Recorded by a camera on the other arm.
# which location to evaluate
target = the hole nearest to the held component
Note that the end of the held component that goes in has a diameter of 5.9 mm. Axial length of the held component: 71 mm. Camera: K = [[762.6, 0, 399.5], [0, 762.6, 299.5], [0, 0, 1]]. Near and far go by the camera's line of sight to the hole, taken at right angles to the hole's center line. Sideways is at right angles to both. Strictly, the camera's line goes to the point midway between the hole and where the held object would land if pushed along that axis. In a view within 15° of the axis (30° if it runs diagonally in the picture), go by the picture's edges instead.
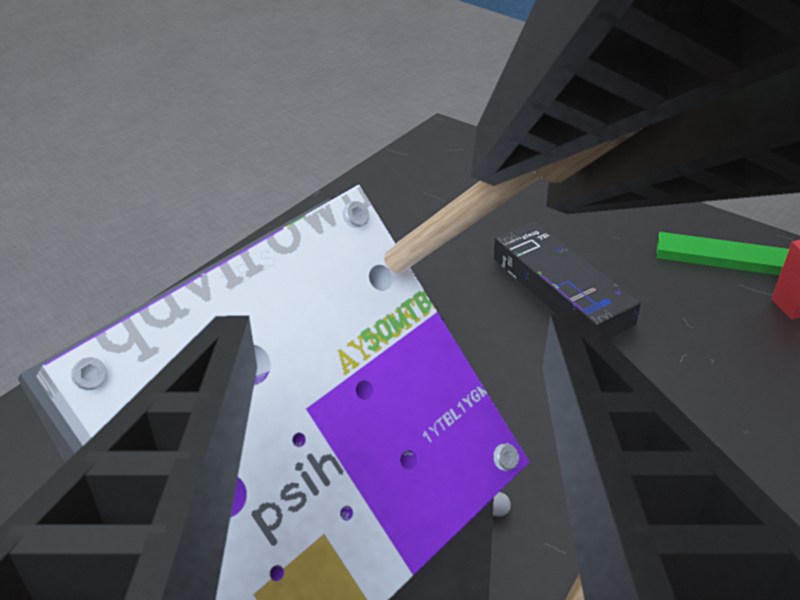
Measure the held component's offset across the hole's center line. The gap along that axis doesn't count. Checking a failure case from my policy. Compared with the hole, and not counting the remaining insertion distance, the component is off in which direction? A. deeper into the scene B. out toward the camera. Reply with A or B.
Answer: A
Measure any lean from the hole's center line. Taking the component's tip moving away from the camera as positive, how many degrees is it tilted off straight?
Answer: -9°
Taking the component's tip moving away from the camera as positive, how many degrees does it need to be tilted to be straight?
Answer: 9°
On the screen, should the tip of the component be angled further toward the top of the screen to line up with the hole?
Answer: Yes
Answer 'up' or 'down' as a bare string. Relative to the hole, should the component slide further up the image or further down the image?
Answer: down
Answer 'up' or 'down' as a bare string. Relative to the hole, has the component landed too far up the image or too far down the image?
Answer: up
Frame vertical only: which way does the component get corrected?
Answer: Toward the bottom
